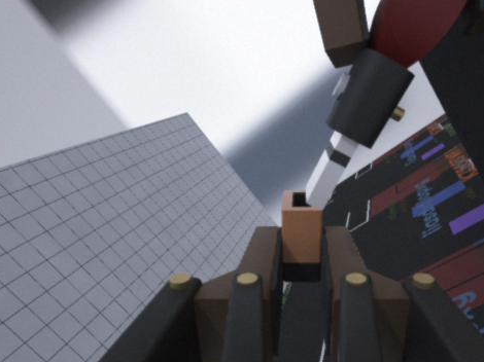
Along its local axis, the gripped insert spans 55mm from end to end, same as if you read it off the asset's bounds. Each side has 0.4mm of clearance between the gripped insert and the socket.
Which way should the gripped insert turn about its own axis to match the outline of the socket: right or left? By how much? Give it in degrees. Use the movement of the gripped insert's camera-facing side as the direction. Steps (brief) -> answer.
Across its tip, its midline runs from (306, 194) to (320, 201)
Matched to the socket, that would run from (306, 194) to (320, 201)
So it's rolled about 0°
Answer: 0°
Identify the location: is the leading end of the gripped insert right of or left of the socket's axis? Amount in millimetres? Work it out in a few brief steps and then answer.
Tip at (313, 198), socket at (301, 199)
Gap along the axis ≈ 9.8 mm
Pushed straight in, it lands at (312, 238)
Its miss has a component of 11.1 px right
Scale that way ≈ 3.62 px/mm
Offset = 11.1 / 3.62 = 3.1 mm
Answer: 3.1 mm right
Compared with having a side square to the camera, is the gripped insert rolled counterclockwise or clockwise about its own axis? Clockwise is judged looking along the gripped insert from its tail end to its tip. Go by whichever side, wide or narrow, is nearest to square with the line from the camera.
counterclockwise
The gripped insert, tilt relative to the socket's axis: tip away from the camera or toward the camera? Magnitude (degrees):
1° toward
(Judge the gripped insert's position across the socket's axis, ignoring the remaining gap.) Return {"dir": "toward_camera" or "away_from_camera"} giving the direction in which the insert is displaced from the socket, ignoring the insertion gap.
{"dir": "toward_camera"}
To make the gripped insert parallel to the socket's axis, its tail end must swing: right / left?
left
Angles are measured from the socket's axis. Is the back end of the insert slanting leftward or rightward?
It slants rightward.
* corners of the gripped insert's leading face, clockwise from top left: (305, 187), (319, 194), (321, 210), (306, 202)
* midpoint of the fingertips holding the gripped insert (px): (418, 38)
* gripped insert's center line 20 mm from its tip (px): (356, 116)
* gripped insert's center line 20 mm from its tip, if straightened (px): (314, 106)
